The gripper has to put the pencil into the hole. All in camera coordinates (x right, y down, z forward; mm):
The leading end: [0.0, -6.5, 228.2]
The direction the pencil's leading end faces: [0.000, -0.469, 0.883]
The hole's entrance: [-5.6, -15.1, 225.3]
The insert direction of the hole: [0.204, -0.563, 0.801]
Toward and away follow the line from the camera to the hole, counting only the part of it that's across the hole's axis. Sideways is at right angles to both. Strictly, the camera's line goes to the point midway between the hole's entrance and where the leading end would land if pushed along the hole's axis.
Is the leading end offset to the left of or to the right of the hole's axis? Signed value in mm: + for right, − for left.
9
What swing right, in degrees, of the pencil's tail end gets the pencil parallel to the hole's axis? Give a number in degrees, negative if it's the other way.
-9
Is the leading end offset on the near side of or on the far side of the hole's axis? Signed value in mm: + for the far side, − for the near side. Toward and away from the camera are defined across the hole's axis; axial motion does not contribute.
6
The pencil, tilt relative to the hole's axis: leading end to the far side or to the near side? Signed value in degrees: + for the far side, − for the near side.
11
